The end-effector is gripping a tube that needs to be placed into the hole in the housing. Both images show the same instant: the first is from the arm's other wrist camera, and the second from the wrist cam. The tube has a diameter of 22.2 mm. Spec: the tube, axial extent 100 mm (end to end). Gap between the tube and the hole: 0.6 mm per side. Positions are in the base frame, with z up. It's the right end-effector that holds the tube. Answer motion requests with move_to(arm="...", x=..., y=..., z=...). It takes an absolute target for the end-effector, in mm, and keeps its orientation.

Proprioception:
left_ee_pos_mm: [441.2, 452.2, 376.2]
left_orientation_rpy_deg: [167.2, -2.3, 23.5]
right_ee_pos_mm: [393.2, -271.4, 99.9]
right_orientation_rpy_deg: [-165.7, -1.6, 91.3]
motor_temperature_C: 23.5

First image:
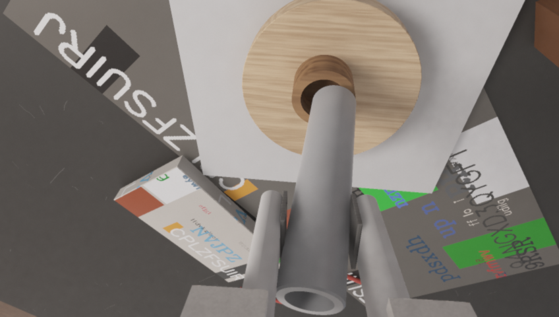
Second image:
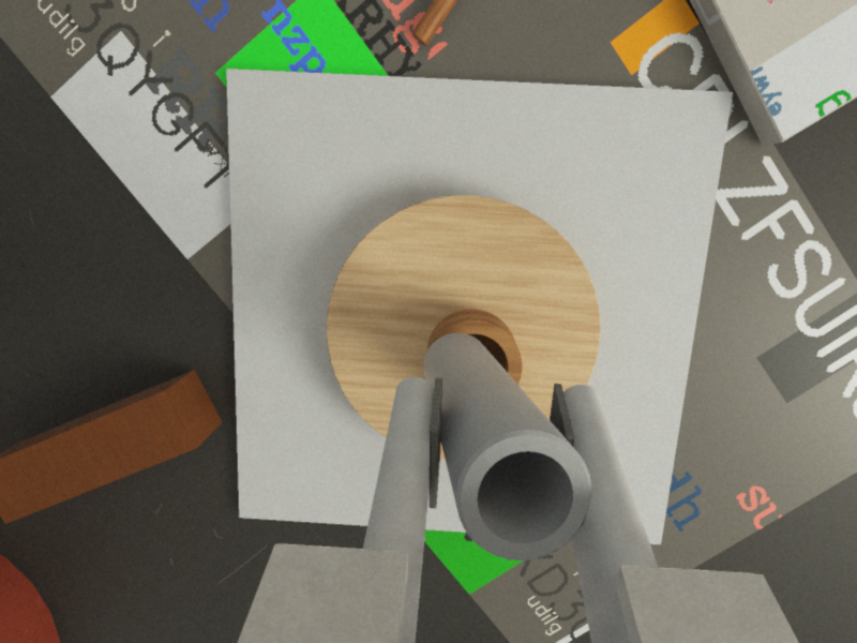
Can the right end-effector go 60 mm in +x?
move_to(arm="right", x=453.2, y=-271.4, z=99.9)
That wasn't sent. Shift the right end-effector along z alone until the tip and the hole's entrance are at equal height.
move_to(arm="right", x=393.2, y=-271.4, z=98.3)
